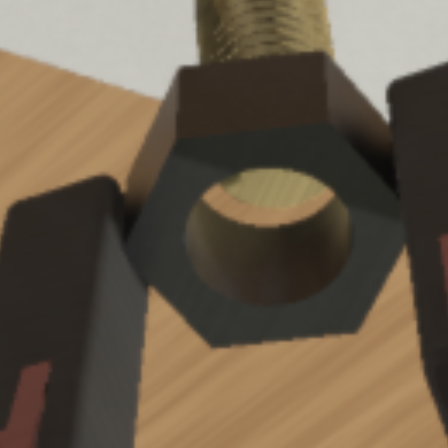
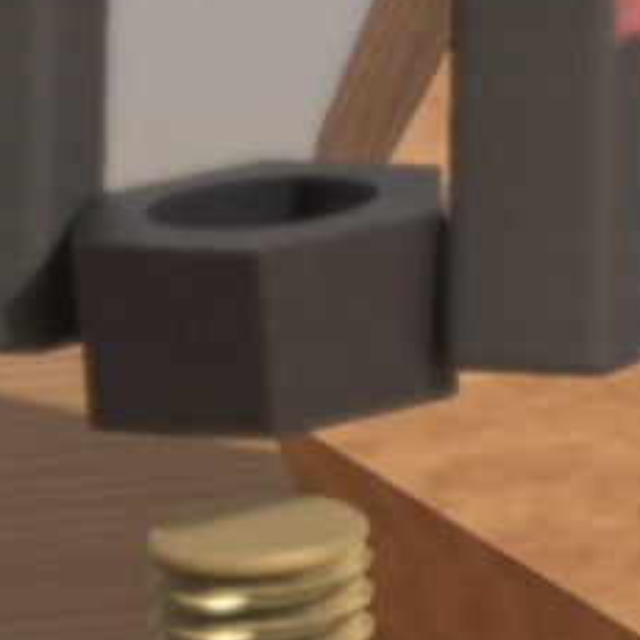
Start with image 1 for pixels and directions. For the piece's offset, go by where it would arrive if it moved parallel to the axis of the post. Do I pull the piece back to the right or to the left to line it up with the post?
right
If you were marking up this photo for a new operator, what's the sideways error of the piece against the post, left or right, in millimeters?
Left, 0.7 mm
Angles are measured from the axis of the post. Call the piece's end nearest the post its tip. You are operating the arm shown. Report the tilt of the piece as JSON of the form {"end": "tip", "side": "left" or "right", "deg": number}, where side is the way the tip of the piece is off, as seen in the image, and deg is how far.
{"end": "tip", "side": "right", "deg": 3}
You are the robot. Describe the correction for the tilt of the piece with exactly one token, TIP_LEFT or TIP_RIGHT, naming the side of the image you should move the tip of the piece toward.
TIP_LEFT
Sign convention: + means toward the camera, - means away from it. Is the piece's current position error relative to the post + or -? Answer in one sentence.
The error is +.
